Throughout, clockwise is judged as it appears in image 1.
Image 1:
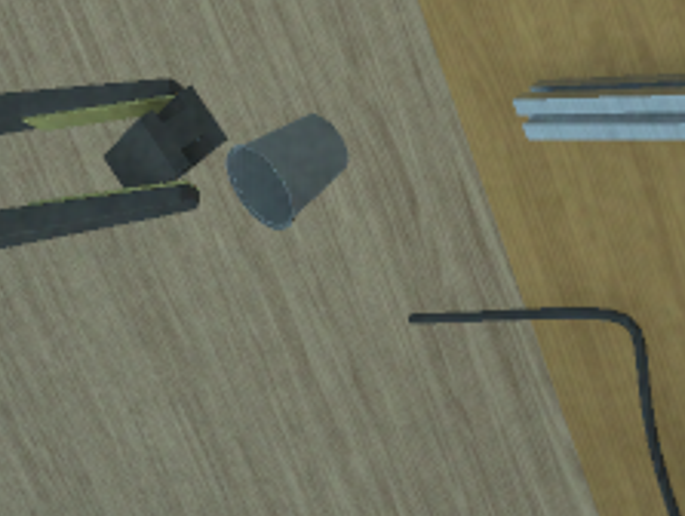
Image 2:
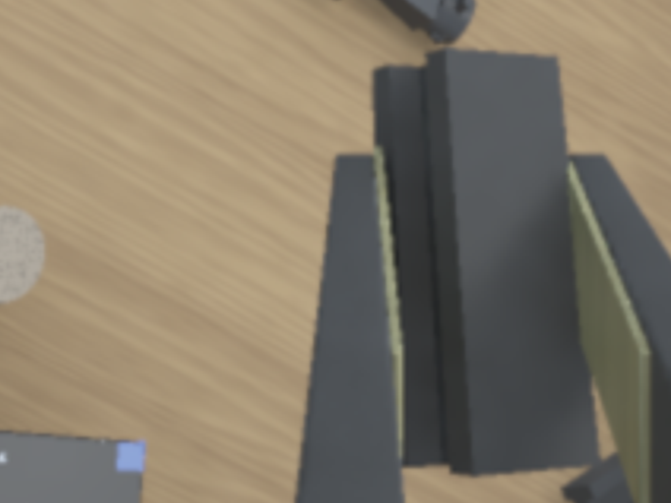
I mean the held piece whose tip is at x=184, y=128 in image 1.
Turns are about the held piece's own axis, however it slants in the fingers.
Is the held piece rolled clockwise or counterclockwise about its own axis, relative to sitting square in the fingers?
counterclockwise
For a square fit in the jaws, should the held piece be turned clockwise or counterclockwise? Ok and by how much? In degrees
30 deg clockwise
